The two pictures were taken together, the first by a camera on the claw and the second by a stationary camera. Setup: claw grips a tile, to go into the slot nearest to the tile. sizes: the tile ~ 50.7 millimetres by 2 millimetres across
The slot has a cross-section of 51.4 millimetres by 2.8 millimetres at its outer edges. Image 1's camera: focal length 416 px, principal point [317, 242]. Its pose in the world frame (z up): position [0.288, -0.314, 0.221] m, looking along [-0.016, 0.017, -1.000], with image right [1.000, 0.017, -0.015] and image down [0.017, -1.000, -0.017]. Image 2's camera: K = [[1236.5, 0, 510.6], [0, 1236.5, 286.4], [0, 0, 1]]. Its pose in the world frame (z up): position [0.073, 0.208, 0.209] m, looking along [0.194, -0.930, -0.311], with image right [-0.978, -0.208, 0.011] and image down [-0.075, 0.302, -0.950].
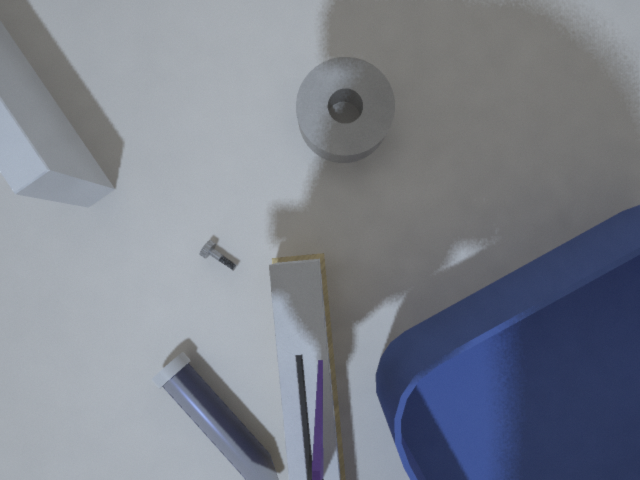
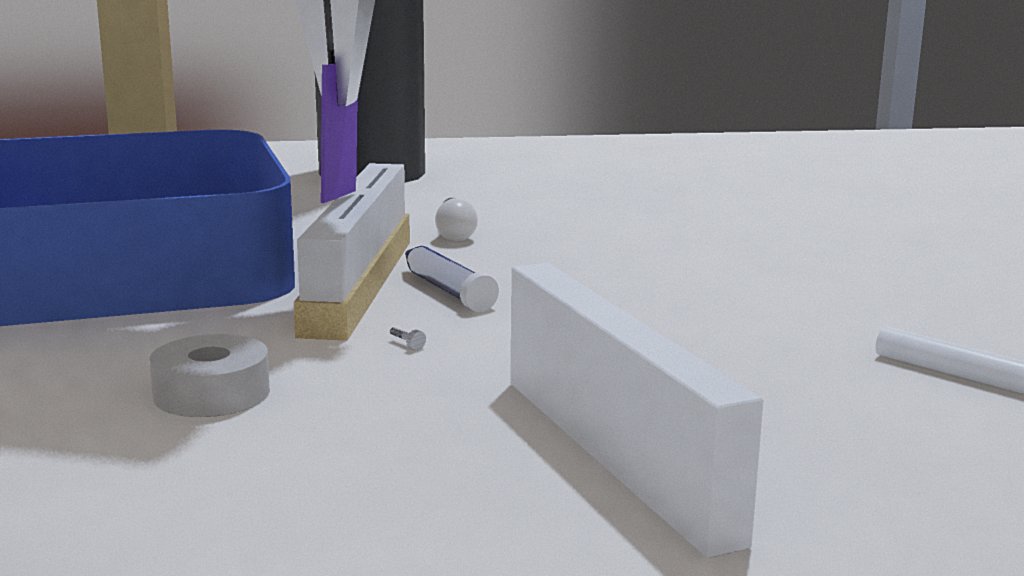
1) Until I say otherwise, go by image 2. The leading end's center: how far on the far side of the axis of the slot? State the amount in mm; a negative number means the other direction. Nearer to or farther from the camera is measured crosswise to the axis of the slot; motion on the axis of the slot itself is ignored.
1.7
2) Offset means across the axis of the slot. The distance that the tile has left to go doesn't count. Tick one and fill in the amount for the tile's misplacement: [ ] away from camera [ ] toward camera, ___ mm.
Away from camera, 1.7 mm
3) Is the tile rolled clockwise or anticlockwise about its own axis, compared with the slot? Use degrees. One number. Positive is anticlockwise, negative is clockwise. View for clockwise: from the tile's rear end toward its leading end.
-5.4
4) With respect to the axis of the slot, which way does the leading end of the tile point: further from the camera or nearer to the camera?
Nearer
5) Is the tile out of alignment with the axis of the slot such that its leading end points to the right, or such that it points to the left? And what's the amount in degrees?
Left, 2.5 degrees
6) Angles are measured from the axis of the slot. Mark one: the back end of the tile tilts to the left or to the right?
right
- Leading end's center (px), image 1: [320, 421]
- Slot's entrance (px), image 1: [304, 417]
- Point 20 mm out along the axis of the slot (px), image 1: [302, 439]
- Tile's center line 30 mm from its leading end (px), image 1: [319, 469]
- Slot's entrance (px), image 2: [351, 206]
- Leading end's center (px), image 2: [339, 197]
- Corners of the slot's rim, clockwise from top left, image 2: [359, 194], [364, 194], [343, 219], [337, 218]
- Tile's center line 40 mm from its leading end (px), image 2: [339, 119]
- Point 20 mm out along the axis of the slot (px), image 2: [350, 168]
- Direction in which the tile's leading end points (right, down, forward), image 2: [-0.04, 0.98, 0.20]
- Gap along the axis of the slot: 4.6 mm
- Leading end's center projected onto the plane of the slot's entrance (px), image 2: [339, 205]
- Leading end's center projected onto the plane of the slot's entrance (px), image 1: [320, 416]
